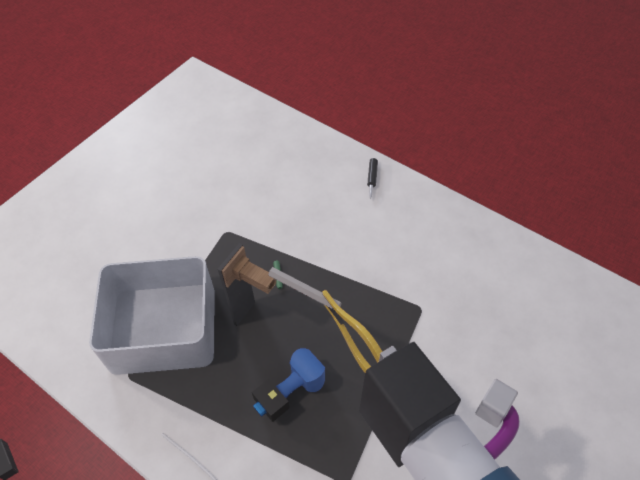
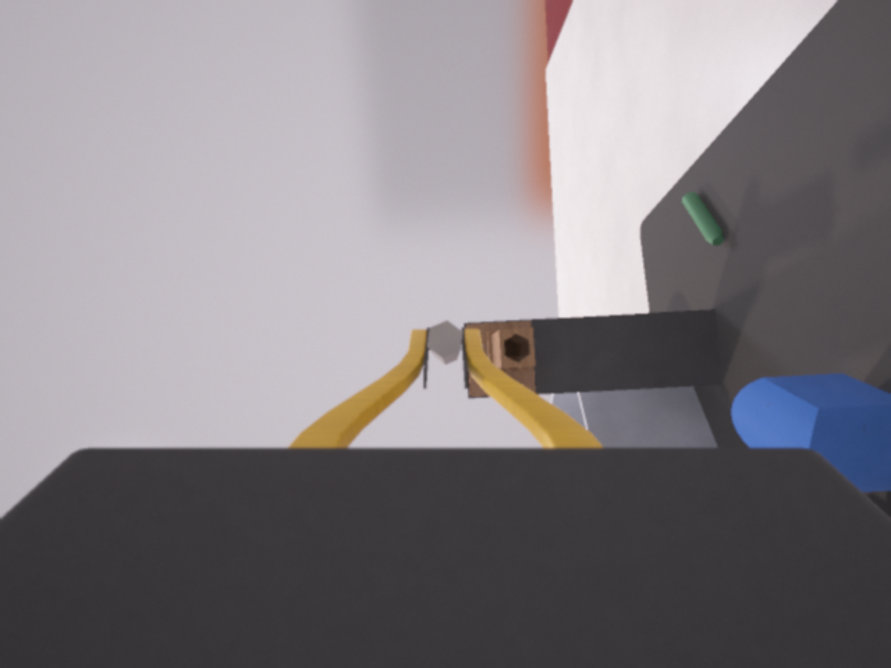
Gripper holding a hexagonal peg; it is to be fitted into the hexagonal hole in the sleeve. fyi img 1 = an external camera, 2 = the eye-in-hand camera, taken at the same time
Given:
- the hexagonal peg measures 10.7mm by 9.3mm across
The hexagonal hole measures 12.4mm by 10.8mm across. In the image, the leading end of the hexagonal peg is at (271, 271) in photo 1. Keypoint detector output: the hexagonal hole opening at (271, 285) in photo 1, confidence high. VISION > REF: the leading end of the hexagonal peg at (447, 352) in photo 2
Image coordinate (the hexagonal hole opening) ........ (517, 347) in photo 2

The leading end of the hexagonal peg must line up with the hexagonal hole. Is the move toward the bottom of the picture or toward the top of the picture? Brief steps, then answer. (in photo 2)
Tip at (447, 352), hexagonal hole at (517, 347)
Gap along the axis ≈ 2.4 mm
Pushed straight in, it lands at (447, 352)
Its miss has a component of 4.7 px toward the bottom of the picture
Scale that way ≈ 2.35 px/mm
Offset = 4.7 / 2.35 = 2.0 mm
Answer: up

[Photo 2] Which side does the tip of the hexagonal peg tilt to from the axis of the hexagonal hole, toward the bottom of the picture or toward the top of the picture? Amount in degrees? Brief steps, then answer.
Tip at (447, 352)
50 mm back along its center line: (445, 345)
If it were straight, that would be at (447, 347)
The difference has a component of 1.7 px toward the top of the picture
At about 3.01 px/mm, that's 1.7 / 3.01 = 0.6 mm
Its back end leans asin(0.6 / 50) = 1° that way, so its tip points toward the bottom of the picture
Answer: down, 1 degree

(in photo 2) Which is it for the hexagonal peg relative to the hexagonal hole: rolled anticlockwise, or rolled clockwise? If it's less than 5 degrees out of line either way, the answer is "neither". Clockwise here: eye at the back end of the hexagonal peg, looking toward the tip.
clockwise

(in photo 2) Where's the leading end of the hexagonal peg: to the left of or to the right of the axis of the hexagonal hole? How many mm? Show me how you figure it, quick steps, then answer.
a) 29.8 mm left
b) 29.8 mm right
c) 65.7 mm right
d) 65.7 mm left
Tip at (447, 352), hexagonal hole at (517, 347)
Gap along the axis ≈ 2.4 mm
Pushed straight in, it lands at (447, 352)
Its miss has a component of 70.1 px to the left
Scale that way ≈ 2.35 px/mm
Offset = 70.1 / 2.35 = 29.8 mm
Answer: a
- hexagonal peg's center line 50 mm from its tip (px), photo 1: (312, 293)
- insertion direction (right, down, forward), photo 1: [-0.85, -0.43, 0.31]
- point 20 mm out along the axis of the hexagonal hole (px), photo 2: (523, 345)
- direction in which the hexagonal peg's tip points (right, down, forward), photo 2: [0.01, 0.08, 1.00]
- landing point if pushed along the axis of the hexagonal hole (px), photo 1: (269, 270)
